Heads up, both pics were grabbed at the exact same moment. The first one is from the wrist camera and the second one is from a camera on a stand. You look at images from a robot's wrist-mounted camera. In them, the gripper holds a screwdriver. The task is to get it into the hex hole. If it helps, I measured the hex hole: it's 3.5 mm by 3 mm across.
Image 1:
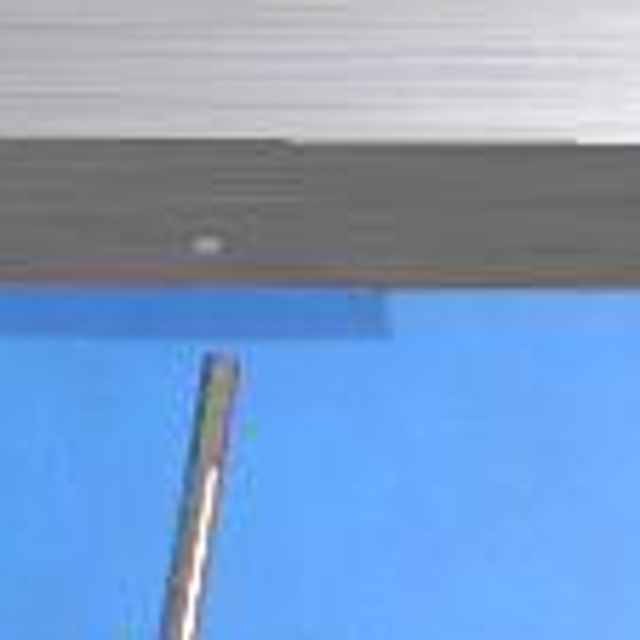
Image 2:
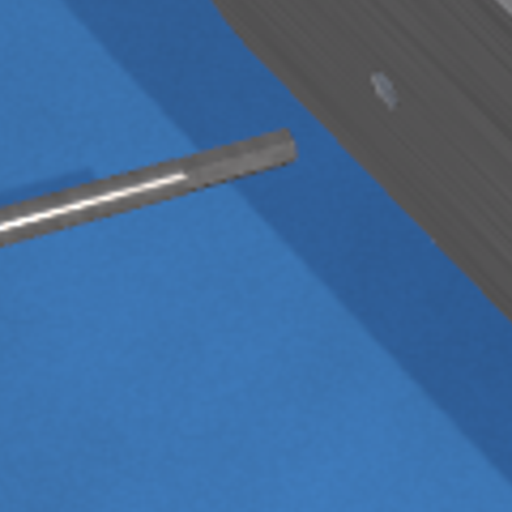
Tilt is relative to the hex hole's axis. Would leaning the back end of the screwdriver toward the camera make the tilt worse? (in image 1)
Yes

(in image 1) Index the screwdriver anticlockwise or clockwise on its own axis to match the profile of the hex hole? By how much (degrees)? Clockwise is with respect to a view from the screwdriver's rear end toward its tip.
Can't tell exactly from this view: somewhere between 28° clockwise and 8° anticlockwise. I'd look again from closer, or from another side.

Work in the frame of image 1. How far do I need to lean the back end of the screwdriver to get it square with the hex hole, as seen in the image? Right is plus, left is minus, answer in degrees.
11°

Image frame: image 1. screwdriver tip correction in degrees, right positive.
-11
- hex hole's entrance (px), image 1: x=211, y=244
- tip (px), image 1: x=222, y=357
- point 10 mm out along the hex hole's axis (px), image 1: x=215, y=360
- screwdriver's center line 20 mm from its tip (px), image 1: x=184, y=595
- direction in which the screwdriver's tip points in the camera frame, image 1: [0.21, -0.90, 0.38]
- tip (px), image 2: x=291, y=145
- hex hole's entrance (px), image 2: x=384, y=89
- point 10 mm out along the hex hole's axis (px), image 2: x=286, y=144
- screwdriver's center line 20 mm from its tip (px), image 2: x=65, y=209
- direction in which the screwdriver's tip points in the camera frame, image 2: [0.91, -0.30, 0.29]
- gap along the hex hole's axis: 1.0 cm
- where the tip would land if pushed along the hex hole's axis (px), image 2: x=388, y=90
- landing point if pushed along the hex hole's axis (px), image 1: x=218, y=244
